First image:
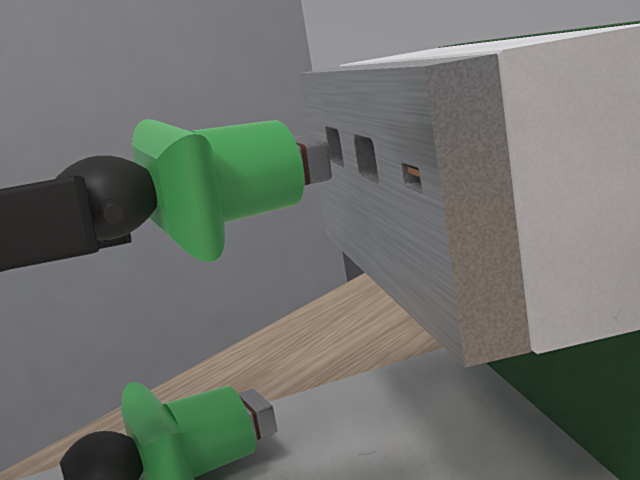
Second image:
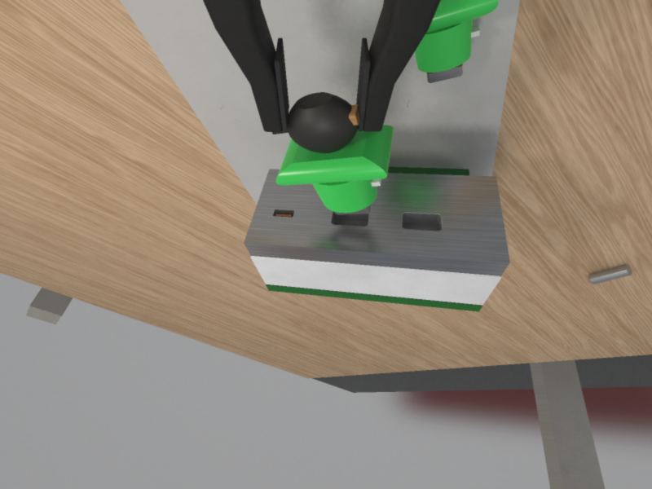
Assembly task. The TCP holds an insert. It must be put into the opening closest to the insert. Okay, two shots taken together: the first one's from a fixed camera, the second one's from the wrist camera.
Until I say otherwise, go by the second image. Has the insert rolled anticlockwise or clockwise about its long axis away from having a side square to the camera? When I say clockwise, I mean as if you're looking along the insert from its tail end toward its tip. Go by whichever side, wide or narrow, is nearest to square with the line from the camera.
Clockwise
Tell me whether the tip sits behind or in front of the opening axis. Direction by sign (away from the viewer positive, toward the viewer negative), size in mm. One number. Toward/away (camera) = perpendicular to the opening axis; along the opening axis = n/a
-3.1
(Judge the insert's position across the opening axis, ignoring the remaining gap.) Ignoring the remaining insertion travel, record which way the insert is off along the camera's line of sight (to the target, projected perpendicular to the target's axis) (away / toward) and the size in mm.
Toward, 3.1 mm
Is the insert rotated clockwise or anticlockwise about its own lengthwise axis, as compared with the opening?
Clockwise
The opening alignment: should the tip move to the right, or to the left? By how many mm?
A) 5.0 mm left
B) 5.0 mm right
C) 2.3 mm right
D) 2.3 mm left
D
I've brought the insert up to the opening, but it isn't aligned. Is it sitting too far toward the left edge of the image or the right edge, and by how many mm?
The right edge, 2.3 mm
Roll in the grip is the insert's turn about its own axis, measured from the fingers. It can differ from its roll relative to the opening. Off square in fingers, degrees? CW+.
+12°
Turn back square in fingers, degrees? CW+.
-12°
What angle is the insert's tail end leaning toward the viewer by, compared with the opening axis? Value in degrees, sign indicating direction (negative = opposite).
-1
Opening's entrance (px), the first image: (365, 159)
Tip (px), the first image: (316, 156)
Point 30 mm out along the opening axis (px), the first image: (253, 180)
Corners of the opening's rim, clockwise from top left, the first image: (353, 134), (372, 139), (379, 186), (359, 176)
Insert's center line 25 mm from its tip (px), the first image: (225, 174)
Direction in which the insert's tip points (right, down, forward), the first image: [0.92, -0.21, 0.34]
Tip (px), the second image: (353, 207)
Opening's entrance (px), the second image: (350, 217)
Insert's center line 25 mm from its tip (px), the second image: (341, 175)
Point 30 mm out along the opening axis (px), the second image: (347, 180)
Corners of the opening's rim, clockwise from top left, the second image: (333, 208), (369, 210), (367, 226), (330, 224)
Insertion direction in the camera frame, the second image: [0.11, 0.55, 0.83]
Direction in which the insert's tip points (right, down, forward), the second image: [0.30, 0.54, 0.79]
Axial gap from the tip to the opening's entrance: 12.5 mm
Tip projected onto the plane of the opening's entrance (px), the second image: (354, 221)
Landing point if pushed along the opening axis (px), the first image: (361, 148)
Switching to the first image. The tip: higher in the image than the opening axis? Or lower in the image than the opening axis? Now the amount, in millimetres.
3.1 mm higher
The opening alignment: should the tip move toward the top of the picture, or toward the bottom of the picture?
Down
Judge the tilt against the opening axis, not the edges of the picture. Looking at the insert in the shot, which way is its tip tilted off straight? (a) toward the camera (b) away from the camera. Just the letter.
b
